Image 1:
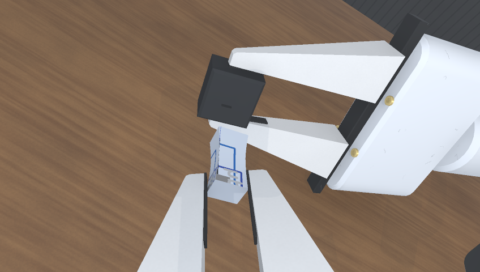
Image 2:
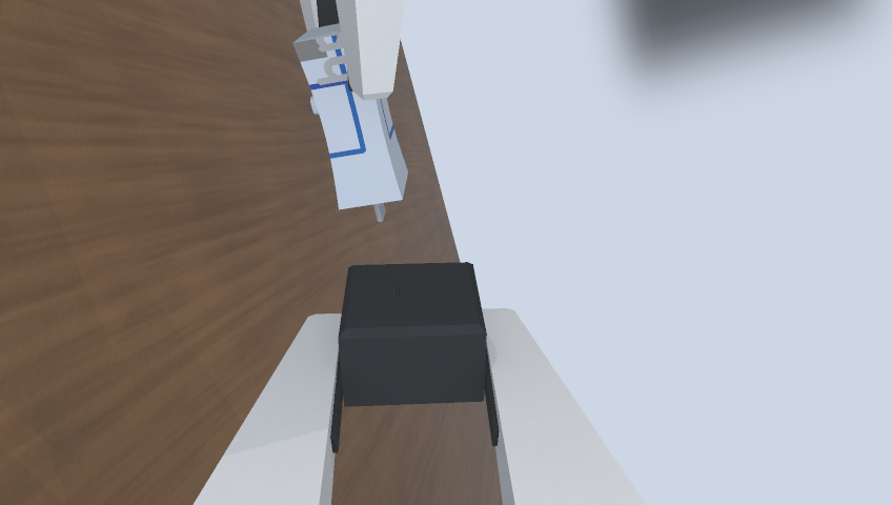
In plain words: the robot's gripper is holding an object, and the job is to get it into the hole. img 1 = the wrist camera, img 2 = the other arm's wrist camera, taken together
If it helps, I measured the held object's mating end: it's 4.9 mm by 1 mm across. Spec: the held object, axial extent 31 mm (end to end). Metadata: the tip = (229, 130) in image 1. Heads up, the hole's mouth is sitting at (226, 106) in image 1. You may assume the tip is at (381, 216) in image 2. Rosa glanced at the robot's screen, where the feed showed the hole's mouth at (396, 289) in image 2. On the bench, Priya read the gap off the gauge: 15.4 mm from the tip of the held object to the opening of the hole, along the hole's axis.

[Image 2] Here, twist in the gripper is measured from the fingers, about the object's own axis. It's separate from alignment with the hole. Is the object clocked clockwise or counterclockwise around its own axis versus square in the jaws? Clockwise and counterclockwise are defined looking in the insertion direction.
Clockwise
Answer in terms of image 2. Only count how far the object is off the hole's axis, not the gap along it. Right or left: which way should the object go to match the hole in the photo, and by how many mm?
Right, 2.0 mm
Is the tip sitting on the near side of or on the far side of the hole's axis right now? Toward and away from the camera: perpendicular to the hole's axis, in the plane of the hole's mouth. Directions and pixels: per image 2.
Near side
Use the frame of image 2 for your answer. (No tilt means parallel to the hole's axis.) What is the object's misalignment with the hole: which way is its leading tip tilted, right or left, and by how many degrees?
Right, 10 degrees
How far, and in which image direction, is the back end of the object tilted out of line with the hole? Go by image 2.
10° to the left
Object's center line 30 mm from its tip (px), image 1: (226, 190)
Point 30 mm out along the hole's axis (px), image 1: (229, 148)
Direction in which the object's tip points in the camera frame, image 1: [0.00, -0.72, 0.70]
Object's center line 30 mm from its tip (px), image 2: (337, 35)
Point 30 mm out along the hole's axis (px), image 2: (390, 131)
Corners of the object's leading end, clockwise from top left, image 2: (380, 211), (385, 210), (382, 221), (377, 222)
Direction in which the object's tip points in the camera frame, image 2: [0.17, 0.87, 0.47]
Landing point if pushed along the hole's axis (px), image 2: (385, 293)
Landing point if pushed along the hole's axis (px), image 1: (227, 110)
